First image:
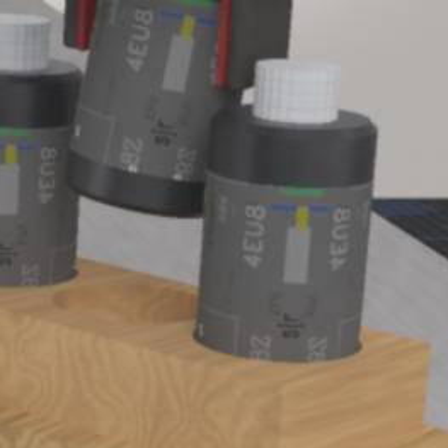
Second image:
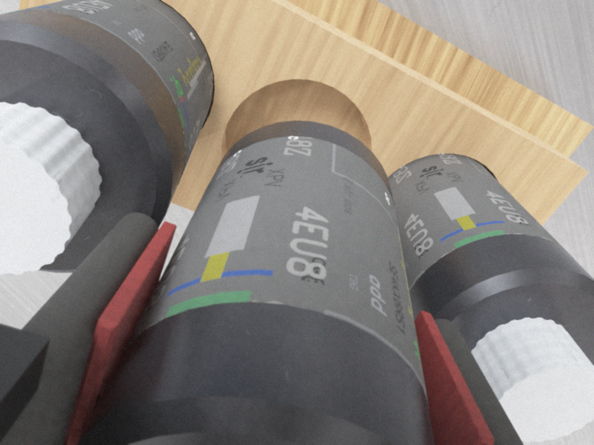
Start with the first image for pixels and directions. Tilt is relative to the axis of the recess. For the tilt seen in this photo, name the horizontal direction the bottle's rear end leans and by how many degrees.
Right, 8°
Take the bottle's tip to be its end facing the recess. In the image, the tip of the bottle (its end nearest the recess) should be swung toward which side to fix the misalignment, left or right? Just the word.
right
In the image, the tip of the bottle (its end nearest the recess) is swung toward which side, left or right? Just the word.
left
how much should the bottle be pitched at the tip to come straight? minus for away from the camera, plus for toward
-2°
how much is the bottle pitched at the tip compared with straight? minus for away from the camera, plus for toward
+2°
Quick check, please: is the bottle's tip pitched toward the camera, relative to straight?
Yes
